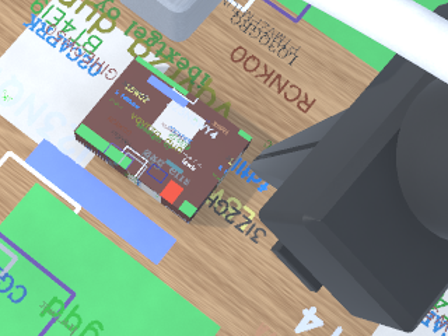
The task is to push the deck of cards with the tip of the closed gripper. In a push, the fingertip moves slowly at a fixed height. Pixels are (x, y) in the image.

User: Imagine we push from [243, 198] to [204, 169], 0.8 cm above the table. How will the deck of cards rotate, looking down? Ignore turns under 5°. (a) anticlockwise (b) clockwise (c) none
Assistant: c
